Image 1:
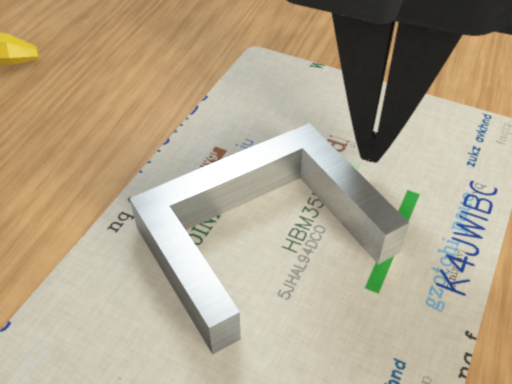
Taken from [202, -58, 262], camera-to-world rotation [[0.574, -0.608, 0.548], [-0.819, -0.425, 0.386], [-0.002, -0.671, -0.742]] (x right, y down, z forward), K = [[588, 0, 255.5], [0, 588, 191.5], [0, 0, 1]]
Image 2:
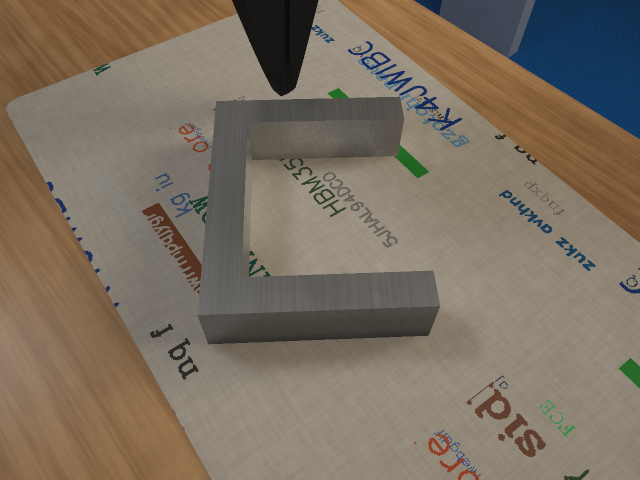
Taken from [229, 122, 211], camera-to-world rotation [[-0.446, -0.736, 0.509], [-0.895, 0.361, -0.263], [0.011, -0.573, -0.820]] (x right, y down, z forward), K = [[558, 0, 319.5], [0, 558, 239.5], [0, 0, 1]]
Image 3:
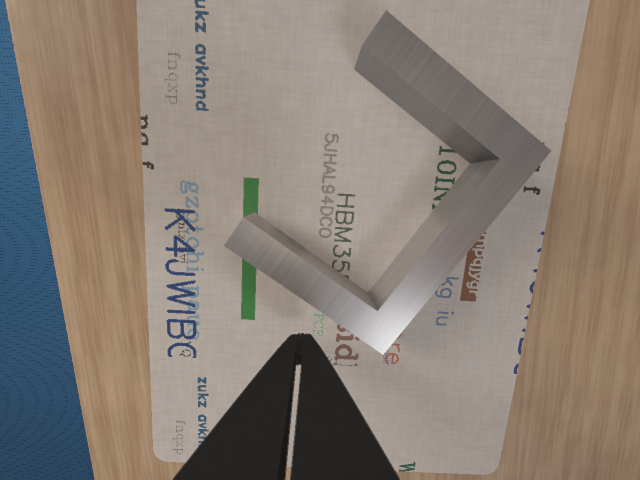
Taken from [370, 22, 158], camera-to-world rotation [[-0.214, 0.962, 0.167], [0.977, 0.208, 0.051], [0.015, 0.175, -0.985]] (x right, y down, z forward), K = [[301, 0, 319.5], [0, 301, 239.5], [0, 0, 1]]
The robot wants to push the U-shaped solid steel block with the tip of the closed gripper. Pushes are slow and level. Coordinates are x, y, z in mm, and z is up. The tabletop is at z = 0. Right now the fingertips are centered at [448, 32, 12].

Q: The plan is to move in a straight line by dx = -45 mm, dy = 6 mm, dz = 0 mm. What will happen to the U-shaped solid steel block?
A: It slides, and turns clockwise by about 5° (seen from above).

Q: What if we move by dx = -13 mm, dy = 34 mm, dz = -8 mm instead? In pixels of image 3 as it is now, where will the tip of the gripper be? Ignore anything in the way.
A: [367, 321]

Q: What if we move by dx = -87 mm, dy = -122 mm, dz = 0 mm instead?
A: [75, 112]

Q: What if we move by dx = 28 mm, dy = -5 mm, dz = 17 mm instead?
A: [276, 406]

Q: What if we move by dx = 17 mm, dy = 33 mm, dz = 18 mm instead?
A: [359, 402]
